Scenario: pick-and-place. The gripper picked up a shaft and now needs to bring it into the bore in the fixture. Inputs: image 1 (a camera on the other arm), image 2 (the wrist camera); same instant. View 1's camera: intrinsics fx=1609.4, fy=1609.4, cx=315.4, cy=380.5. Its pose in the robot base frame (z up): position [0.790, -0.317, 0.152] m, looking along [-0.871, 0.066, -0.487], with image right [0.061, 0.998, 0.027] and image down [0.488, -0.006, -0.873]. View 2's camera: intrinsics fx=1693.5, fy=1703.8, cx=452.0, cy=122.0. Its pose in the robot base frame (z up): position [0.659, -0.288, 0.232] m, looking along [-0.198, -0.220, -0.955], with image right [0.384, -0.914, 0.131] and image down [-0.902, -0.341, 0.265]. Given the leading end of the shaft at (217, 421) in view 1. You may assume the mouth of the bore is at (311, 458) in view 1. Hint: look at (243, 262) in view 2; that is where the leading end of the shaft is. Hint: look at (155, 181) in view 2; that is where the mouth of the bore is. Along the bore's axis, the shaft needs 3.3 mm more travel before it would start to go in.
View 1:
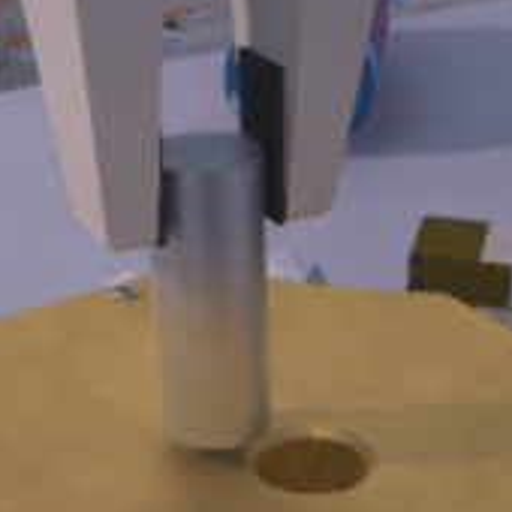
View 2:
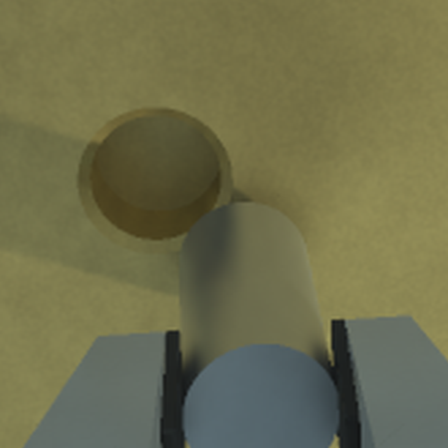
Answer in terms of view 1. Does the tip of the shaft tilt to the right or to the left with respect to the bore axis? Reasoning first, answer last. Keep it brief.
Tip at (217, 421)
30 mm back along its center line: (206, 225)
If it were straight, that would be at (216, 227)
The difference has a component of 9.9 px to the left
At about 7.5 px/mm, that's 9.9 / 7.5 = 1.3 mm
Its back end leans asin(1.3 / 30) = 2° that way, so its tip points to the right
Final answer: Right
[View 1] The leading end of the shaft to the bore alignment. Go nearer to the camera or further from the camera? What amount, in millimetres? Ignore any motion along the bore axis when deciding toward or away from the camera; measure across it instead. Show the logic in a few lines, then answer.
View 1: tip at (217, 421), bore at (311, 458)
View 2: tip at (243, 262), bore at (155, 181)
Let g be the gap along the axis, d the offset away from view 1's camera, and s the offset to the right in view 1
s ≈ -13.5 mm
In view 1 it looks 4.9 mm out along the axis: 0.85 g + 0.53 d + 0.02 s = 4.9
In view 2 it looks 8.6 mm out along the axis: 0.3 g + 0.92 d - 0.26 s = 8.6
Solving: g = 3.3 mm, d = 4.5 mm
Final answer: Nearer, 4.5 mm
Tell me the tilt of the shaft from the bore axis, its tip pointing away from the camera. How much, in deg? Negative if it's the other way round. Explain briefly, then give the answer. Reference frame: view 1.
Tip at (217, 421)
30 mm back along its center line: (206, 225)
If it were straight, that would be at (216, 227)
The difference has a component of 1.8 px further from the camera
At about 3.03 px/mm, that's 1.8 / 3.03 = 0.6 mm
Its back end leans asin(0.6 / 30) = 1° that way, so its tip points nearer to the camera
Final answer: -1
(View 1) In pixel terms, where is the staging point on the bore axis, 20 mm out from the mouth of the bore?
(315, 332)
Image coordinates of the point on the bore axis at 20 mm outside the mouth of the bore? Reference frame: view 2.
(149, 235)
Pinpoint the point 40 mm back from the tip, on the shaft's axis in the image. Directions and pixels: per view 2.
(261, 413)
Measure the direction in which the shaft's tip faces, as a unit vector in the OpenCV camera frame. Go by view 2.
[-0.16, -0.30, 0.94]
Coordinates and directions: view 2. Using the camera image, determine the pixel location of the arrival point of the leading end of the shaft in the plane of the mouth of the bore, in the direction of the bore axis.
(243, 253)
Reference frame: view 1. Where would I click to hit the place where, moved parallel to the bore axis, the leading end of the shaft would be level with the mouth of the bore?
(217, 440)
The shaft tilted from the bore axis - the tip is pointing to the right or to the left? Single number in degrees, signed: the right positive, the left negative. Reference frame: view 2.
-2
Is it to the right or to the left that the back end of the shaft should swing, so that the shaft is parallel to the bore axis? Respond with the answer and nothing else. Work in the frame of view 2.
Left
